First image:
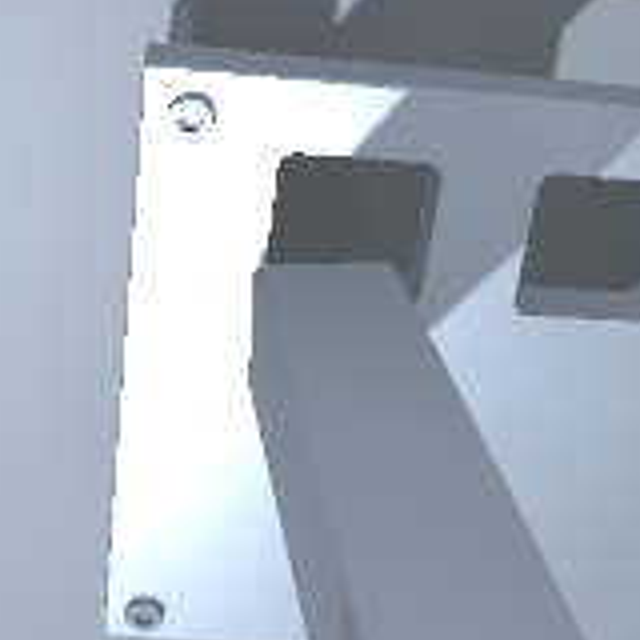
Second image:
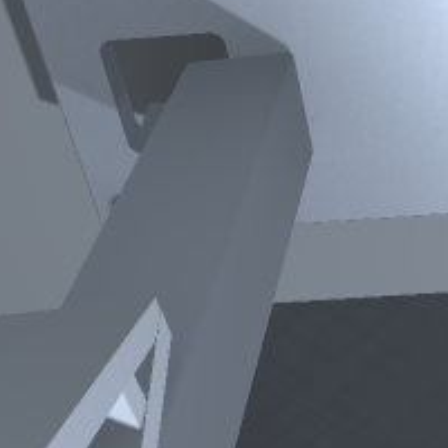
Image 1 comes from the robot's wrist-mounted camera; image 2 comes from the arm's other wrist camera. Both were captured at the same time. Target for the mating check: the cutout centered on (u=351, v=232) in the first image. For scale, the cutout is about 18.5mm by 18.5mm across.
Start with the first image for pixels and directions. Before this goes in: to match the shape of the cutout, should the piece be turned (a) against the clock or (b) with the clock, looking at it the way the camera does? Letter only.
b
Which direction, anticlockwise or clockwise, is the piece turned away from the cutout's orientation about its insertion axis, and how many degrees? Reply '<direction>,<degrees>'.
anticlockwise,4
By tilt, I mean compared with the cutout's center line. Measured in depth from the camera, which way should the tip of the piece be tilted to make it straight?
Toward the camera
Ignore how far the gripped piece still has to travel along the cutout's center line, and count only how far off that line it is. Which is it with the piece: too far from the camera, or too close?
Too far from the camera, 10.5 mm.
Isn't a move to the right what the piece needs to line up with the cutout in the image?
Yes
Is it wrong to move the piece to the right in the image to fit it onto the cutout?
No
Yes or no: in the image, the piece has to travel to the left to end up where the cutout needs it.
No
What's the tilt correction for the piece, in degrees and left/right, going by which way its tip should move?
7° right
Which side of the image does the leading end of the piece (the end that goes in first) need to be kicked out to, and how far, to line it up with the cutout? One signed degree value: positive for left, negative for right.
-7°
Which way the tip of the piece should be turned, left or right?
It should be turned to the right.
